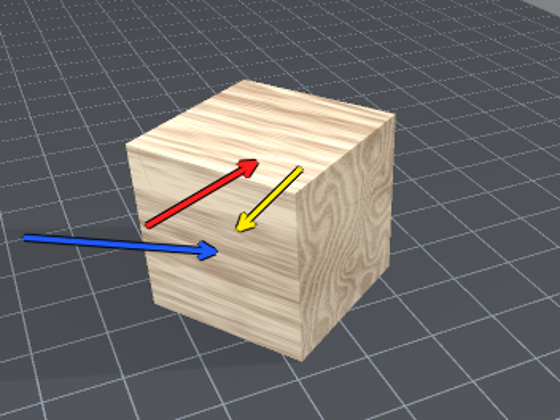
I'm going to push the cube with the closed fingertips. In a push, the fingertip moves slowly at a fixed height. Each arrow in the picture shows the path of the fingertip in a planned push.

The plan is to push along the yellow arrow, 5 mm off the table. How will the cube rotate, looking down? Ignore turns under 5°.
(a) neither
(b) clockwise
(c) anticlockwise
c
